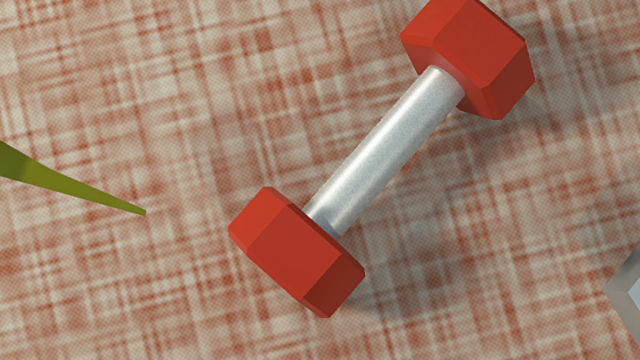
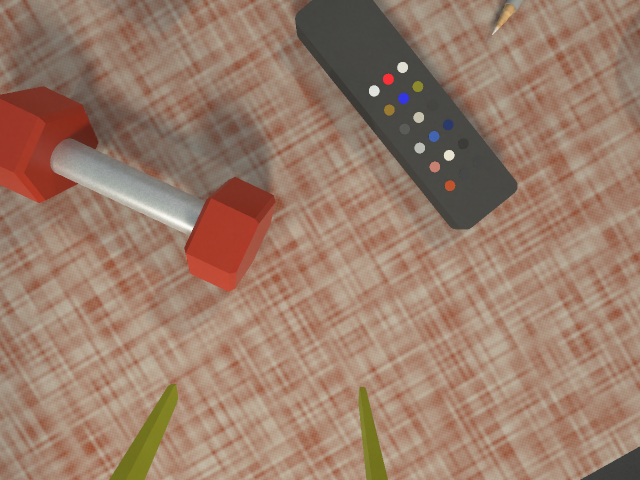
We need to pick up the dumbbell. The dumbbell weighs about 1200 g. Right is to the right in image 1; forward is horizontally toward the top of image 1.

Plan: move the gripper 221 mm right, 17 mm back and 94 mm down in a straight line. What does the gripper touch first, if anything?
Nothing
